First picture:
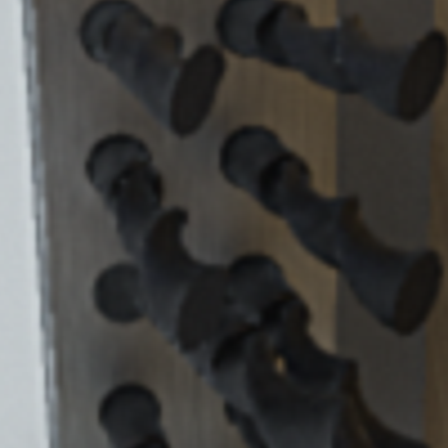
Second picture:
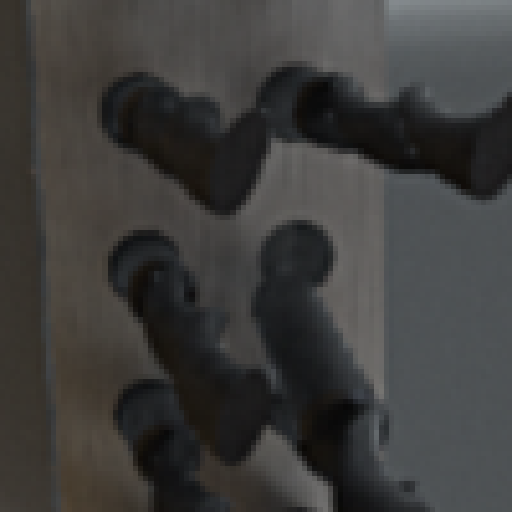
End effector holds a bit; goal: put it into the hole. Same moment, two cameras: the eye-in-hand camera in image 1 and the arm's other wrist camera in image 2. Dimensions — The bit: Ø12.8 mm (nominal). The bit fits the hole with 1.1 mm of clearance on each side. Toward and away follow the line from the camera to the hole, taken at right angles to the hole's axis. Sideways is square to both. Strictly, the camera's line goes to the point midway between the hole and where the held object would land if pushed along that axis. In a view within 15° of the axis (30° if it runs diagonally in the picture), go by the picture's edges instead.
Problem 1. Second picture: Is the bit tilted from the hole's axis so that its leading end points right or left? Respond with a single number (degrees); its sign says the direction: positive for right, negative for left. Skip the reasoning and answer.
4.6
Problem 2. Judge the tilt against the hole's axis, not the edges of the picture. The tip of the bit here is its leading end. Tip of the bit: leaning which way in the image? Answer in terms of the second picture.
Right
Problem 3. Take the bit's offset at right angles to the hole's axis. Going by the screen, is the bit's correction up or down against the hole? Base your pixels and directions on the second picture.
The correction is up on the screen.
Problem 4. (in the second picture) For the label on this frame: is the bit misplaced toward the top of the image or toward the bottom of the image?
Bottom
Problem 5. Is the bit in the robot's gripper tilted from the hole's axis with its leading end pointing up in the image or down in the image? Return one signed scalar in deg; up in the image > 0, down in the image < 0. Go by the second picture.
6.3
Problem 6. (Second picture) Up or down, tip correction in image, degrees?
Down 6.3°
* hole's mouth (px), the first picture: (124, 293)
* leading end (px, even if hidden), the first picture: (159, 288)
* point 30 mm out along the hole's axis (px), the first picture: (142, 341)
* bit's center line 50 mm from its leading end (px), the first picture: (230, 352)
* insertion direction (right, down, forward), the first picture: [-0.05, -0.22, 0.97]
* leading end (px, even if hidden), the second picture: (284, 303)
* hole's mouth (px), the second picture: (297, 258)
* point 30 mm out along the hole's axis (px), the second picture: (341, 289)
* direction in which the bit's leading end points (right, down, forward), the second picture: [0.03, -0.33, 0.94]
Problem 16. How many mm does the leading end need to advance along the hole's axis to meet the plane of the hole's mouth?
Unclear at this size: roughly 0 to 19 mm. A closer look would help.
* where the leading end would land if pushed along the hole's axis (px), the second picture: (266, 288)
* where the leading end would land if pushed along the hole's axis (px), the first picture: (150, 268)
